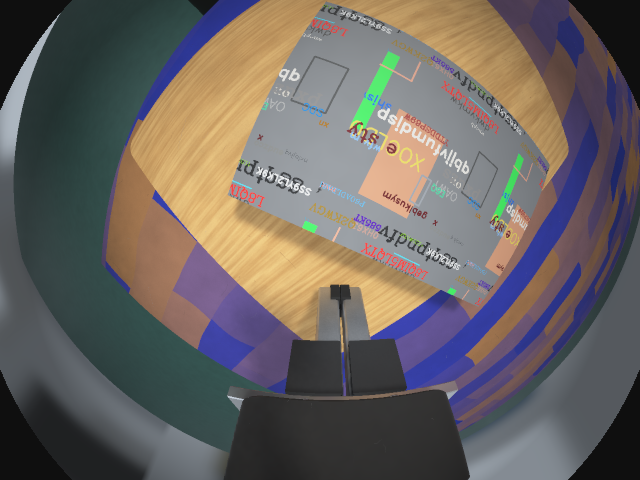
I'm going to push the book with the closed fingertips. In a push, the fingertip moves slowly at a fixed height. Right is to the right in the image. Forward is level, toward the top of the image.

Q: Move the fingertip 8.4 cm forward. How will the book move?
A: It slides, and turns clockwise by about 20° (seen from above).

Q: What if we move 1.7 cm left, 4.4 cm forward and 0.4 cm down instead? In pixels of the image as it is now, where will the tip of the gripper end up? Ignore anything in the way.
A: [314, 233]
